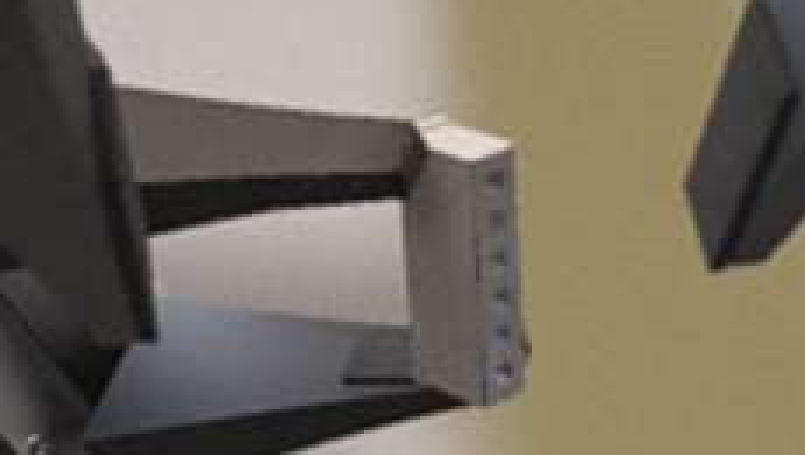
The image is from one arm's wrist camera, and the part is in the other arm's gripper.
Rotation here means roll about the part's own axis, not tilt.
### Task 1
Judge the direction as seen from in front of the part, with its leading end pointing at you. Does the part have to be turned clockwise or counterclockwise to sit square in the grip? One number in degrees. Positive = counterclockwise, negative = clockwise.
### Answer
25
